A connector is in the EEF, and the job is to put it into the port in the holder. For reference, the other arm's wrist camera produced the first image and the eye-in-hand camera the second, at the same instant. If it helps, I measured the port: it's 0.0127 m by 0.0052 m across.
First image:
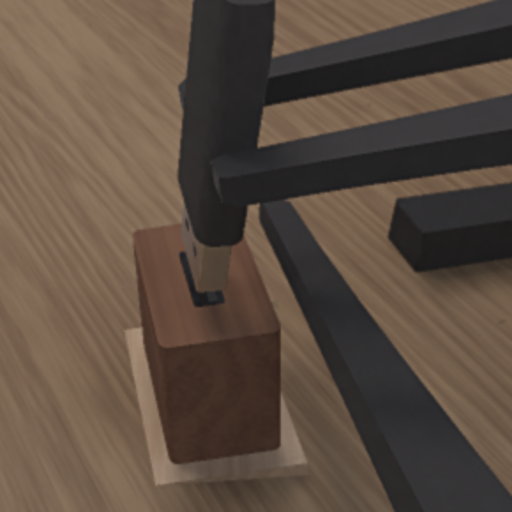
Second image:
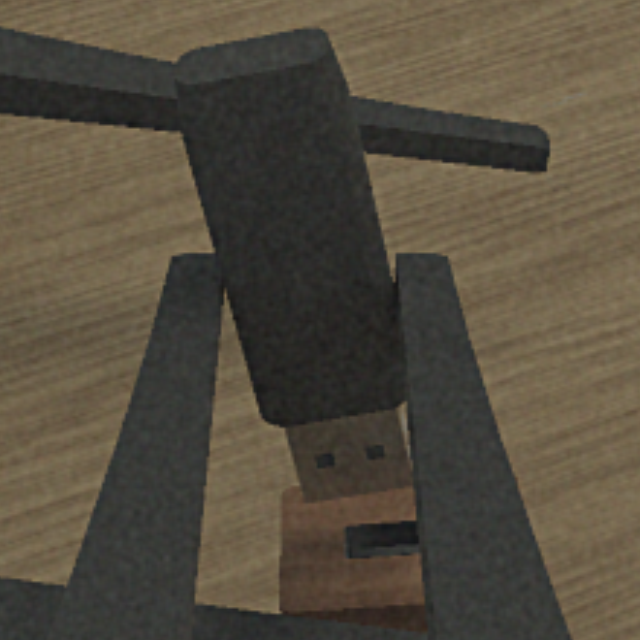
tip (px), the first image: [202, 260]
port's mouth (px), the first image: [201, 276]
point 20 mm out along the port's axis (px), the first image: [195, 181]
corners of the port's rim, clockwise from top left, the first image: [177, 252], [207, 247], [226, 303], [194, 307]
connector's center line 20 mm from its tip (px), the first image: [213, 168]
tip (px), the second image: [359, 480]
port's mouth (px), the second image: [403, 538]
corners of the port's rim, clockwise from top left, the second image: [343, 525], [460, 517], [464, 551], [344, 559]
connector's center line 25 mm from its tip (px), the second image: [312, 296]
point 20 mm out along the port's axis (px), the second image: [390, 381]
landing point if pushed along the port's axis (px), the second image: [364, 537]
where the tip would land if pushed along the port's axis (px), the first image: [204, 295]
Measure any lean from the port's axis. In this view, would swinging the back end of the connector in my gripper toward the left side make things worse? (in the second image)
Yes
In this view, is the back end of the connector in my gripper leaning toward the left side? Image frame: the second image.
Yes
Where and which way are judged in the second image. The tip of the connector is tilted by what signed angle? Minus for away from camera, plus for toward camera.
-5°
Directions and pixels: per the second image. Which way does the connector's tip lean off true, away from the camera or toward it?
Away
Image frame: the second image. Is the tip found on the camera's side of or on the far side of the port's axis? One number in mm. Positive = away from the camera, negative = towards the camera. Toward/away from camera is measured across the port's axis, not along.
+0.5
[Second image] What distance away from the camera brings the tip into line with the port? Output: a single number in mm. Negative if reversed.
-0.5
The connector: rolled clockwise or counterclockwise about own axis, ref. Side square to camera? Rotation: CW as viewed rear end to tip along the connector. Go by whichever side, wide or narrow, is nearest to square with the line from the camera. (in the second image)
clockwise
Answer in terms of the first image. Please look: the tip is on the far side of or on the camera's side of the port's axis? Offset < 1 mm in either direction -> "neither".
camera's side
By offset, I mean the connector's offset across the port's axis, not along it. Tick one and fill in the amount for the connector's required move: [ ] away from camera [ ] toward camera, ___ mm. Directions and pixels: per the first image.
Away from camera, 4.1 mm
